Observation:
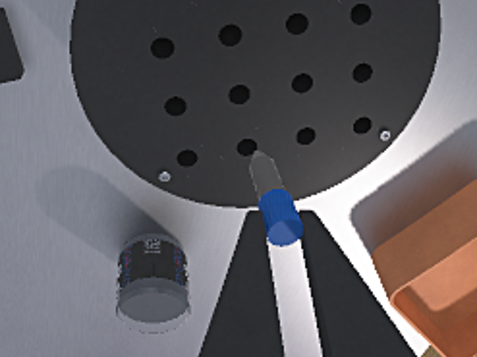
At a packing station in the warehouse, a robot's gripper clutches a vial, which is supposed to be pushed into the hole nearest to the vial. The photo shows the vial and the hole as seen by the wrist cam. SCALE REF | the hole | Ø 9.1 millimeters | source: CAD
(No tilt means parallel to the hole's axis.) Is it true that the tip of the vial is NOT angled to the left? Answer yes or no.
no

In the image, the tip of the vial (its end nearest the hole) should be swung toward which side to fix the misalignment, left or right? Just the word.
right
